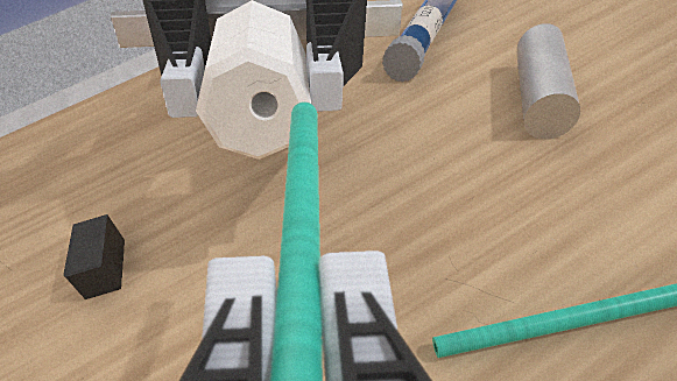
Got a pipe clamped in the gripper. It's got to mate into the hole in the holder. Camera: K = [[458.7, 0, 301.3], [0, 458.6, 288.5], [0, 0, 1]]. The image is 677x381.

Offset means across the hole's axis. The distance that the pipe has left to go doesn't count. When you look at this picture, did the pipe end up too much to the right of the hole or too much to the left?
right
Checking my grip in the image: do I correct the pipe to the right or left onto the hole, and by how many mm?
Left, 11 mm
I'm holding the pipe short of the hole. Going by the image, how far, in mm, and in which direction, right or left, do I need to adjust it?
11 mm, left
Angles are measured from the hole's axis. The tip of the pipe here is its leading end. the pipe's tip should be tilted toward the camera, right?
yes
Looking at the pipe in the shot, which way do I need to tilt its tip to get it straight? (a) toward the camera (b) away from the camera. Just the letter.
a
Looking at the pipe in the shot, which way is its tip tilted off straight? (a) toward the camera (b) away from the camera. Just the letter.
b
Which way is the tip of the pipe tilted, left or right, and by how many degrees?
Right, 3.2 degrees
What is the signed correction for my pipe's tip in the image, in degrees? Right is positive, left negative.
-3.2°
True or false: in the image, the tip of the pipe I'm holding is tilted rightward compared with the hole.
True
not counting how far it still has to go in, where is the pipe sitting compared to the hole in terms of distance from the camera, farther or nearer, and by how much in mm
nearer, 8 mm
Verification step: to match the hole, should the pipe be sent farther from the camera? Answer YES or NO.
YES
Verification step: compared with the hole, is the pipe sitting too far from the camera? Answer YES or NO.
NO
